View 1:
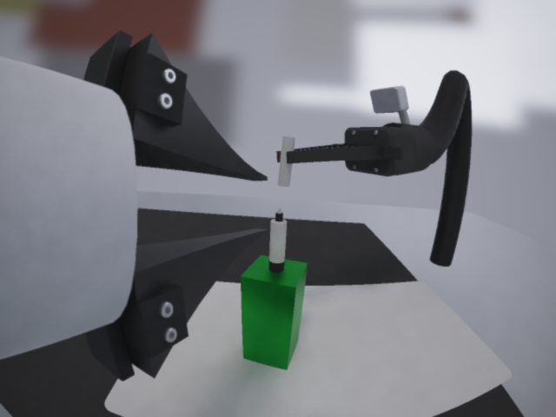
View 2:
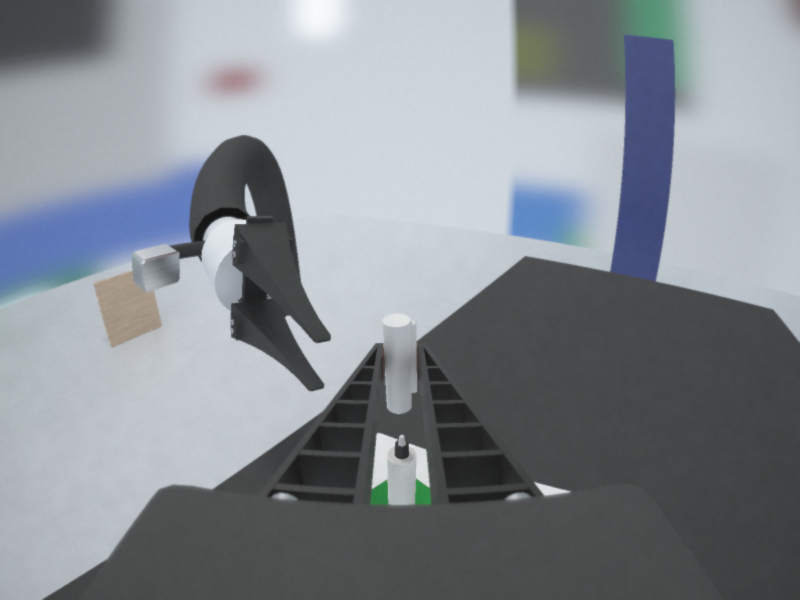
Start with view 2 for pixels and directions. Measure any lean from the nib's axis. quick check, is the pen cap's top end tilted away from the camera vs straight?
no
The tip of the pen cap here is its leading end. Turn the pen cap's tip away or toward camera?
toward
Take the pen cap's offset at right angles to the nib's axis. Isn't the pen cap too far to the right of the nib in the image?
No
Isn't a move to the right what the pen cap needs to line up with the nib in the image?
Yes
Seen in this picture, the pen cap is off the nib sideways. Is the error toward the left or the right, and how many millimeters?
Toward the left, 1.2 mm
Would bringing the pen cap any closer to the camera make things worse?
Yes
